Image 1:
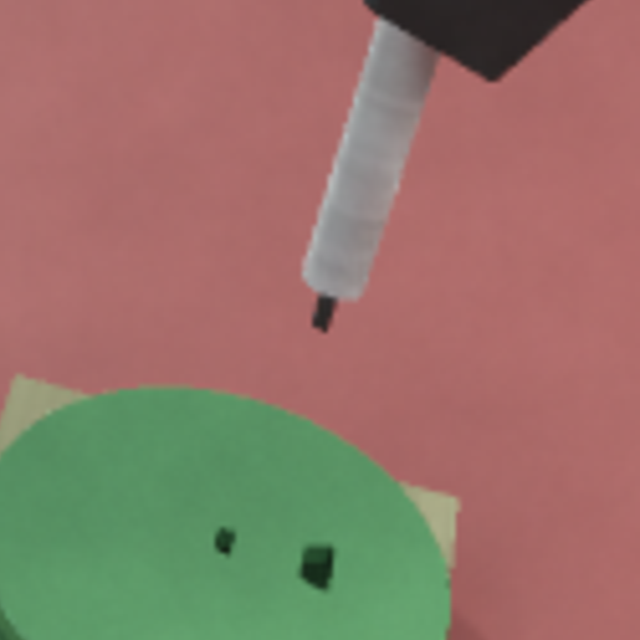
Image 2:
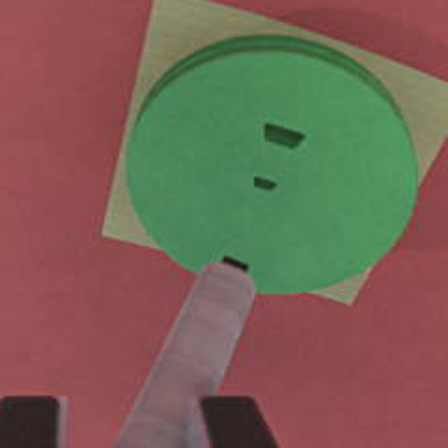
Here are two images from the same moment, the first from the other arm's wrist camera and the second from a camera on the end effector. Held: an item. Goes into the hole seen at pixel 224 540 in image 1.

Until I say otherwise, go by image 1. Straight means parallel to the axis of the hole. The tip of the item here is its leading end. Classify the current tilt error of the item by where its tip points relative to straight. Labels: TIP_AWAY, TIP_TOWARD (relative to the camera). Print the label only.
TIP_TOWARD

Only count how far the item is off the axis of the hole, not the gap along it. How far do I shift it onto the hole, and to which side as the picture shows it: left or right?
2.5 mm to the left

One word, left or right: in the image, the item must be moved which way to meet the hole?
left

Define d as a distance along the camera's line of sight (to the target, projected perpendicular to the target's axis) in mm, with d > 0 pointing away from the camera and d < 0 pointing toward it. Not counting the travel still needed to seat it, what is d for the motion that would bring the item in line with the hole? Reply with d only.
-5.4
